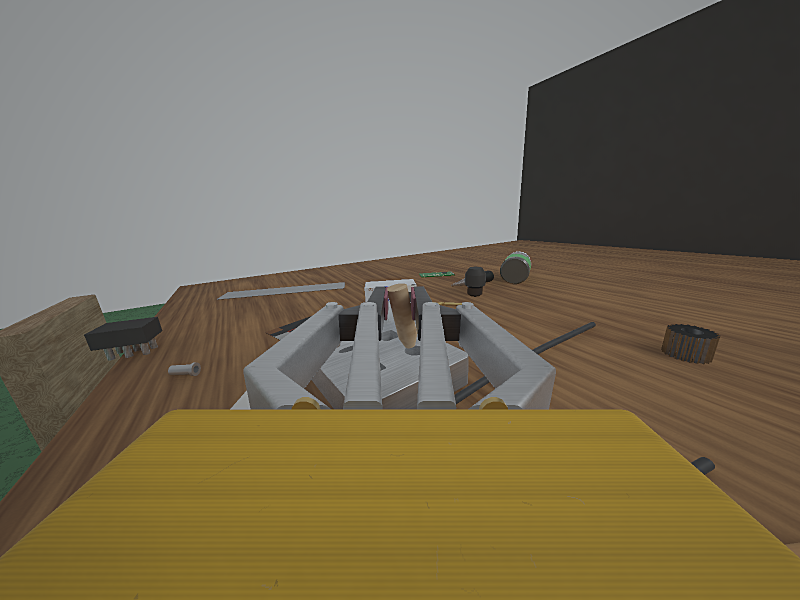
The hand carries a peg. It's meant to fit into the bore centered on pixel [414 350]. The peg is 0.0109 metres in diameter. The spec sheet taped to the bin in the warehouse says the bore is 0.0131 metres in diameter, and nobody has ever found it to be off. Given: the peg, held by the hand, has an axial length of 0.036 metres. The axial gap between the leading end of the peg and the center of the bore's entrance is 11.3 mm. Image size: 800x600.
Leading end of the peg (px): (409, 345)
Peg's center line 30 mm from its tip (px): (399, 297)
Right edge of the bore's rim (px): (424, 350)
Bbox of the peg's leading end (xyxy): [404, 342, 415, 348]
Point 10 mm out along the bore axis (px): (414, 336)
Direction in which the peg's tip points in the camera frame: [0.20, 0.91, 0.37]
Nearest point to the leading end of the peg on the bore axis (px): (414, 334)
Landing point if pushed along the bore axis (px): (410, 362)
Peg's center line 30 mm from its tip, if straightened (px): (407, 295)
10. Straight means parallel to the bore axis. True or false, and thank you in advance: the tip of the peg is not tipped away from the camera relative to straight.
False
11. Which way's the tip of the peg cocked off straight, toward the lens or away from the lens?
Away
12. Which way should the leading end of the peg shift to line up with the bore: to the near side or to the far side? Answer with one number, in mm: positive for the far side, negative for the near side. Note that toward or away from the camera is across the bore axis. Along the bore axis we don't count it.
+15
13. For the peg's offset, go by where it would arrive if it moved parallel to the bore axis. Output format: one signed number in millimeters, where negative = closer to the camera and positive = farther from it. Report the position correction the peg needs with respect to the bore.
15
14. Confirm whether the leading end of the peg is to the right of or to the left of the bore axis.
Left
